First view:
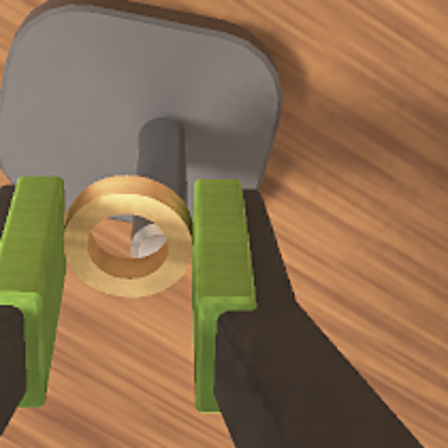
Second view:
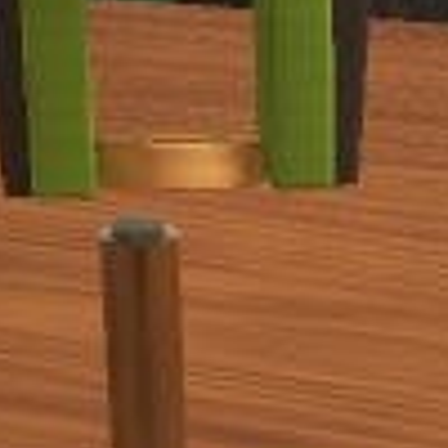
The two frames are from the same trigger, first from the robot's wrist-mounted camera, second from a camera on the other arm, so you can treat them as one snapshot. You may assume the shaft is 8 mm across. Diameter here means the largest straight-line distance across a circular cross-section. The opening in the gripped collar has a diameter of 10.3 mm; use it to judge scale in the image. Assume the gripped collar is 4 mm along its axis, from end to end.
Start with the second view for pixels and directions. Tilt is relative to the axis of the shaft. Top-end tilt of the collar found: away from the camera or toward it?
The top end is tilted 9° away from the camera.
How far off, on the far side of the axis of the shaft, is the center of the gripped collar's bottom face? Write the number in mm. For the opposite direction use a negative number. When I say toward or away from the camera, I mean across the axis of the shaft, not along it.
-6.6
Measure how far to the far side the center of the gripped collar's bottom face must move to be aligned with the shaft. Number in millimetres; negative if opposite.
+6.6
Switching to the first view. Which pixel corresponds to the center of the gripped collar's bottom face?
[129, 226]
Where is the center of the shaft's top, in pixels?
[159, 253]
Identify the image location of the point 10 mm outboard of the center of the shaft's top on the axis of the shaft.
[158, 290]
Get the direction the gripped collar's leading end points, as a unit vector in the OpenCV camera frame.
[0.10, -0.57, 0.82]
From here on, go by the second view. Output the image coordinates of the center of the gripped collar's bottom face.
[179, 184]
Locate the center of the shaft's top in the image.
[138, 224]
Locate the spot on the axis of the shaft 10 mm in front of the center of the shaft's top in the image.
[133, 125]
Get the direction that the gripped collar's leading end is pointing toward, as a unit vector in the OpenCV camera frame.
[0.00, 0.97, 0.23]
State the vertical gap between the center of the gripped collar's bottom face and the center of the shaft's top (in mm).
5.6 mm
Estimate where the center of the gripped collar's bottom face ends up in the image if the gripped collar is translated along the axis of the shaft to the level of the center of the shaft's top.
[182, 240]
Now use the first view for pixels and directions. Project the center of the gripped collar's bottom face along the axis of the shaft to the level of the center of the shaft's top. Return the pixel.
[131, 207]
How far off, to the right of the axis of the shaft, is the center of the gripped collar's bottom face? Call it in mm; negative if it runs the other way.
-4.1
